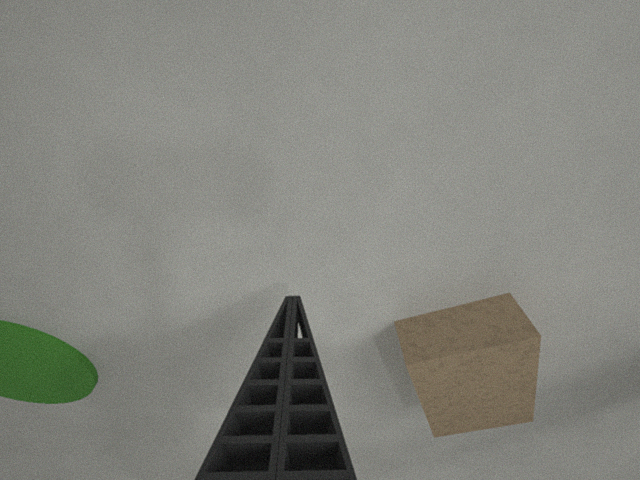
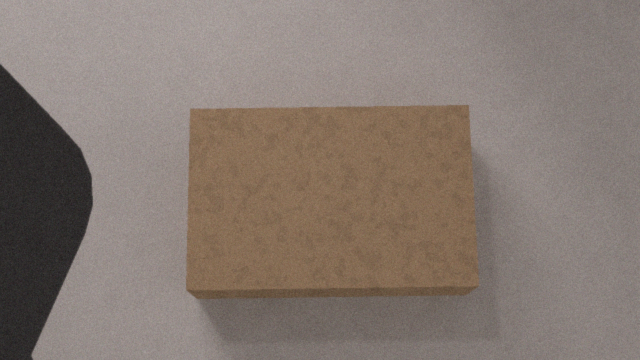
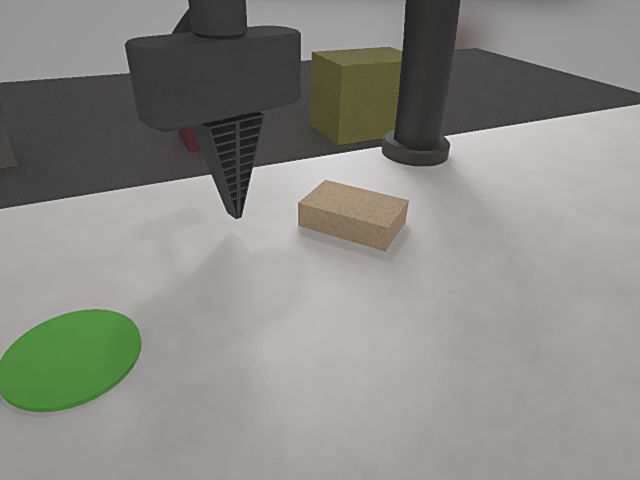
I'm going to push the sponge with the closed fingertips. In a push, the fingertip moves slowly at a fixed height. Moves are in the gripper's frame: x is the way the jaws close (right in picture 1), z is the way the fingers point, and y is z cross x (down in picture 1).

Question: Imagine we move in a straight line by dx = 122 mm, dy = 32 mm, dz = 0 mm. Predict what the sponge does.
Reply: It slides, and turns clockwise by about 30° (seen from above).
